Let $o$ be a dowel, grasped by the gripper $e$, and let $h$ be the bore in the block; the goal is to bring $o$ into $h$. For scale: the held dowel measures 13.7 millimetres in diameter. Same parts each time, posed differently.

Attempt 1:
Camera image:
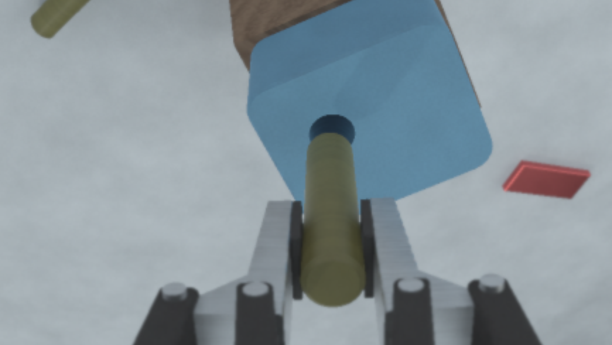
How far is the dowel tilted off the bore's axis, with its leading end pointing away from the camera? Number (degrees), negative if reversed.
10

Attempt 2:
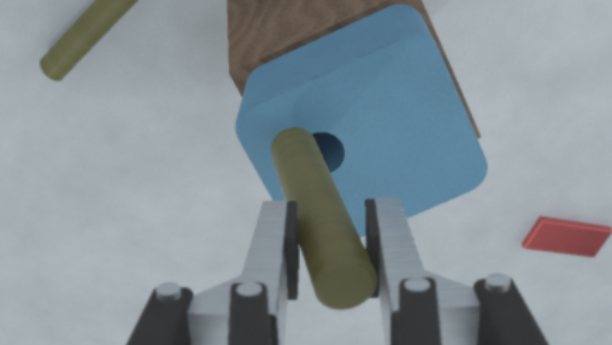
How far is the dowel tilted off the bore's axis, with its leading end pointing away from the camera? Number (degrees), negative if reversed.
0

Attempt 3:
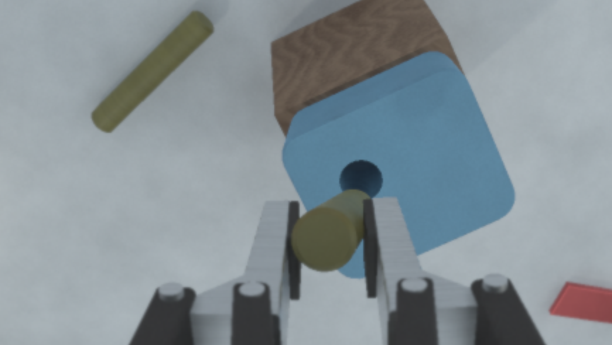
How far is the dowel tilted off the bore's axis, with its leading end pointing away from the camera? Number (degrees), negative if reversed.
16

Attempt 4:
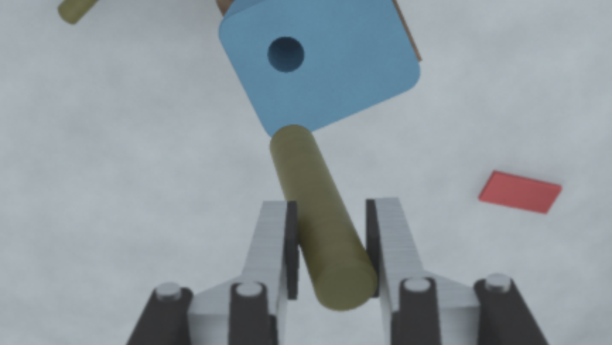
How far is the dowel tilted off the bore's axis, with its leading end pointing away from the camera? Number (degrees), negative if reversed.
-2

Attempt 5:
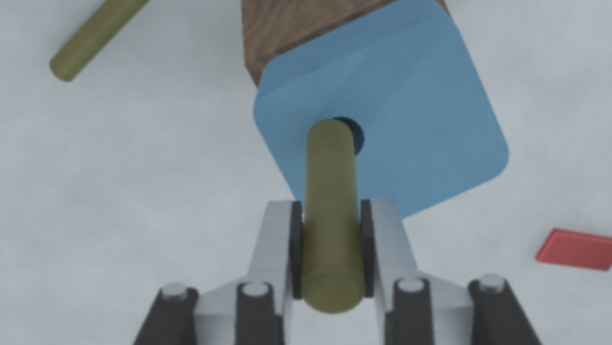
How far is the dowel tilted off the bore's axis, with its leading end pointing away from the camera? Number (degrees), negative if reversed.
-6

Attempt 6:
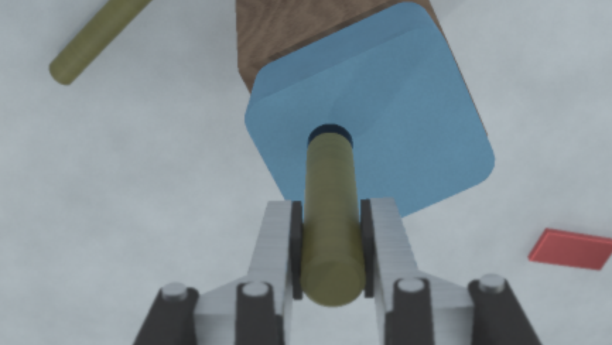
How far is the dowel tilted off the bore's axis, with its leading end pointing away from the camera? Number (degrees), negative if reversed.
0

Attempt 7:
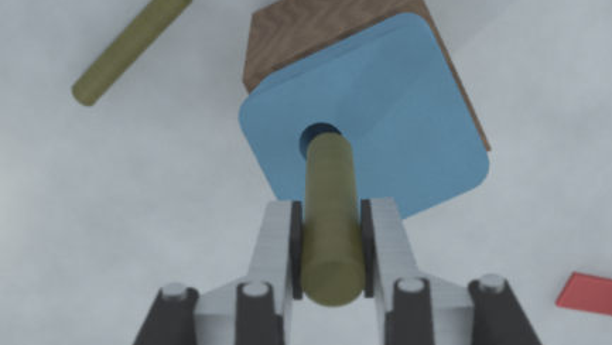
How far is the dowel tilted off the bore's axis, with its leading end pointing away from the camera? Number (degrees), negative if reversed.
-5

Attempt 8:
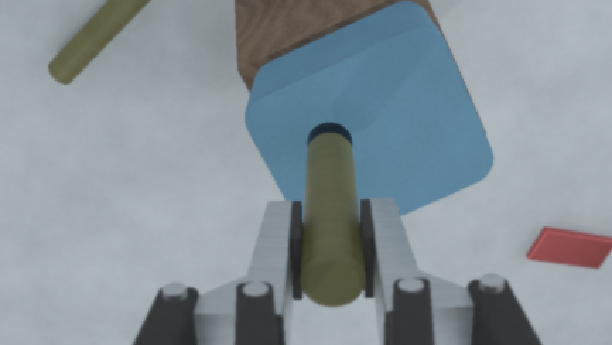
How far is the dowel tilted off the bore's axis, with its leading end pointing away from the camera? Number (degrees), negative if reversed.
0
